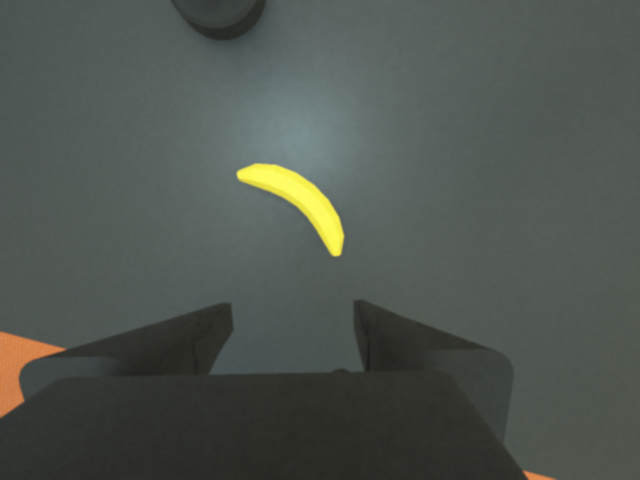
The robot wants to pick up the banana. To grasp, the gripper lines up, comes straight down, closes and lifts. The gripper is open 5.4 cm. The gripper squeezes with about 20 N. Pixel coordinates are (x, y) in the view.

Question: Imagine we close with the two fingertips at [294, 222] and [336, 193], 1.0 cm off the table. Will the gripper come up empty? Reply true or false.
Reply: false
